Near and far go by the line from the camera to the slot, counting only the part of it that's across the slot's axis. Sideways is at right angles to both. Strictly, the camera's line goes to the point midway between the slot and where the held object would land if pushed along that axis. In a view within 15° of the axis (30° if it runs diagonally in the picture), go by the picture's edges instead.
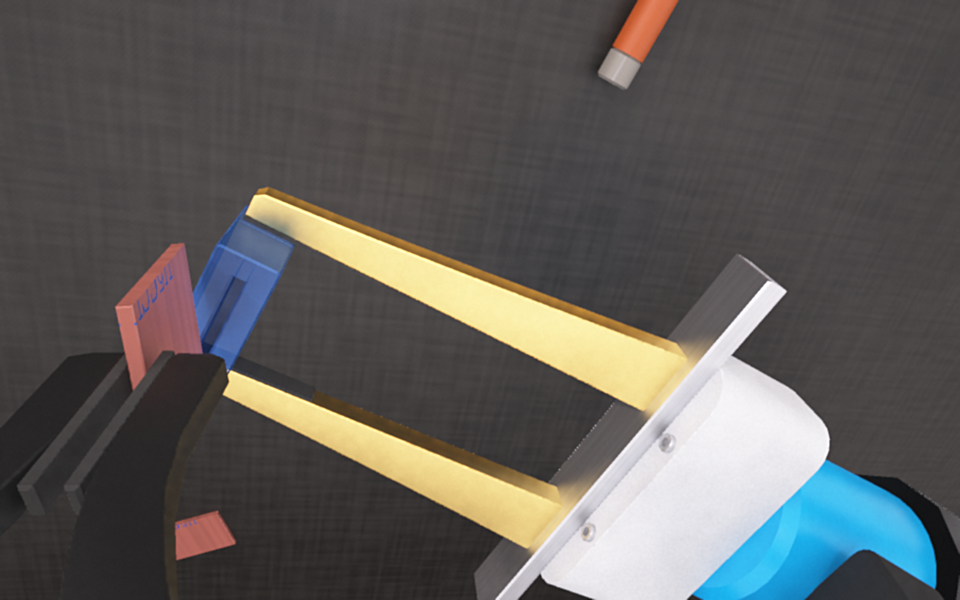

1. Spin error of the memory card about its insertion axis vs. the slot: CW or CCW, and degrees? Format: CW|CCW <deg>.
CCW 31

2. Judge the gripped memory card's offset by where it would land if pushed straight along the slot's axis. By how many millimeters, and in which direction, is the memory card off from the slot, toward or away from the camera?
5.0 mm toward the camera

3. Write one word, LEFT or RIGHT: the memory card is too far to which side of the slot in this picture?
LEFT

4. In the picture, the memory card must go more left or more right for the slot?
More right

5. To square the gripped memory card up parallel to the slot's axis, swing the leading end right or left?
Right

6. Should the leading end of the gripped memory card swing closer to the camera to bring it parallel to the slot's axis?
Yes

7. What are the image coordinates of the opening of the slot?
[213, 329]

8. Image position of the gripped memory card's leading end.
[188, 306]

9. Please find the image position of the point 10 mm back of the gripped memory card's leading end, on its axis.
[176, 327]

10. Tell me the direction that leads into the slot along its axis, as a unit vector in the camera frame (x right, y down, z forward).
[-0.09, -0.44, 0.89]

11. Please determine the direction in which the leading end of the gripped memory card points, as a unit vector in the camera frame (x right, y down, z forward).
[-0.21, -0.34, 0.92]

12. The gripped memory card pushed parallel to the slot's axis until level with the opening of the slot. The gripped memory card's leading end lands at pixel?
[196, 295]

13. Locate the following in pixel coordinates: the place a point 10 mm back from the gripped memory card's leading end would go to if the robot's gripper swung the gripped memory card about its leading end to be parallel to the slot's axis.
[170, 333]
